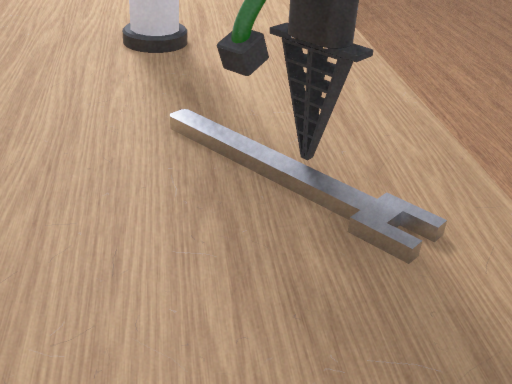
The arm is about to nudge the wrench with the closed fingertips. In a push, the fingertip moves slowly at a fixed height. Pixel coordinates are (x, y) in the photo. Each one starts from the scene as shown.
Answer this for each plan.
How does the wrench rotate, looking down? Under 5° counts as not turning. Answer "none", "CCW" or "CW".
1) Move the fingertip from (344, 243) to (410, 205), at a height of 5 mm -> CCW
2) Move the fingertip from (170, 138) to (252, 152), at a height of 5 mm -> CW
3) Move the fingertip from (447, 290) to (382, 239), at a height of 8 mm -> none
